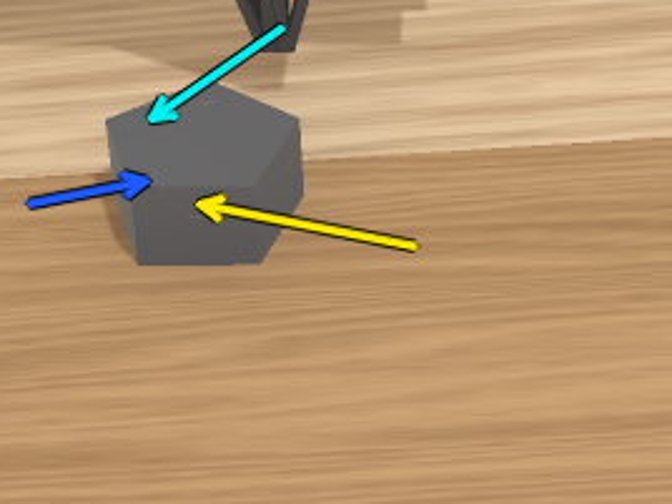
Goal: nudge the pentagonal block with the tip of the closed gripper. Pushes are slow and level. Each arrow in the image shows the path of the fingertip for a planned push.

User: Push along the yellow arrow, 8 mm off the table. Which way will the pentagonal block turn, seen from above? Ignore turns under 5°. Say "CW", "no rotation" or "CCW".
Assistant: CW
